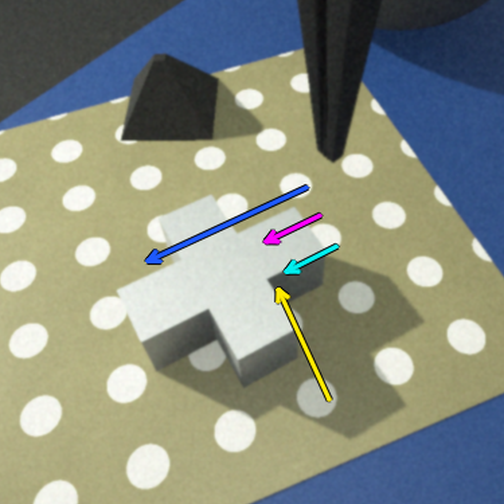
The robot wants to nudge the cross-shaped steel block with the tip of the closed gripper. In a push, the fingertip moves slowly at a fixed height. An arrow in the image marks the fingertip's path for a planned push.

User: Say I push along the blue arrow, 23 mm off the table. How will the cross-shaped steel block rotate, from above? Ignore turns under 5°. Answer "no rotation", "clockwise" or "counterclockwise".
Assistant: counterclockwise
